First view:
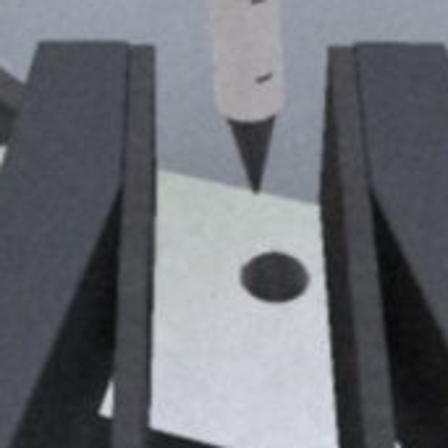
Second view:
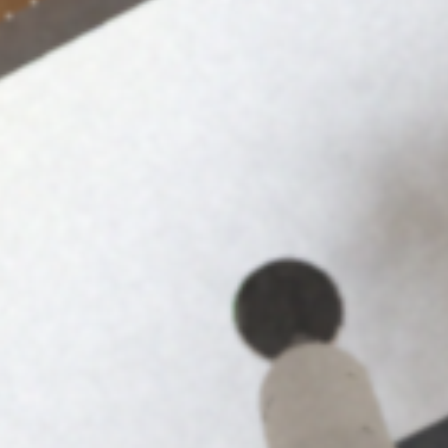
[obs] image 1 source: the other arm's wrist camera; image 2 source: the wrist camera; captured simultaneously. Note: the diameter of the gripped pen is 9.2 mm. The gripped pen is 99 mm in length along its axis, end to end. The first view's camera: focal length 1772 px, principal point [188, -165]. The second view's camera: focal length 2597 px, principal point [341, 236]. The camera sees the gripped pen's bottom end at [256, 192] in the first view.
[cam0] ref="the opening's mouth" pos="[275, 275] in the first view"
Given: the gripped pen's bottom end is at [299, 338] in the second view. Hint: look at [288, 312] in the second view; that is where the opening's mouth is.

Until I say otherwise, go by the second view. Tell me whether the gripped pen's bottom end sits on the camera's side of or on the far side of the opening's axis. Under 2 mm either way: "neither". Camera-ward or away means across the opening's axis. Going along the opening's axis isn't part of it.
camera's side
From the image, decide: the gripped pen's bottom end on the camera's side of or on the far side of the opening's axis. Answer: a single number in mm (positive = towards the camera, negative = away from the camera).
+3.2
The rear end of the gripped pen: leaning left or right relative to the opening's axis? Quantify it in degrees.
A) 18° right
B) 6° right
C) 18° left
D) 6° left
B
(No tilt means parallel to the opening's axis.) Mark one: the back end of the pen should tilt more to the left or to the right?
left
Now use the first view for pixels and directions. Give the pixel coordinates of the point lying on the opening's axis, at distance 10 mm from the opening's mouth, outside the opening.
[277, 227]
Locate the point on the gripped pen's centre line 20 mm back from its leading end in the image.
[248, 79]
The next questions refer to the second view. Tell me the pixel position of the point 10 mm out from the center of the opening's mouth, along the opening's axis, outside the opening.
[285, 344]
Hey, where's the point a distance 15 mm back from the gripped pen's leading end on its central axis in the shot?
[314, 393]
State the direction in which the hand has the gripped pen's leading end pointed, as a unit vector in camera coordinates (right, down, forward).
[-0.09, -0.25, 0.96]
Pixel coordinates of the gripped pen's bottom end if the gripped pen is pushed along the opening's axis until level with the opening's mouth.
[303, 279]
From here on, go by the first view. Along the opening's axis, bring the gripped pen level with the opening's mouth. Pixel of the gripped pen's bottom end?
[253, 282]
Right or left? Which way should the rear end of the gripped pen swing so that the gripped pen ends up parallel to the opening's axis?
right
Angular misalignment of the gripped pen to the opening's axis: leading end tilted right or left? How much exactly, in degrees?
4° right
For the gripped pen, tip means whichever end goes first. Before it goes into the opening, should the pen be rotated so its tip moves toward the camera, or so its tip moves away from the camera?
It should be rotated so its tip moves away from the camera.
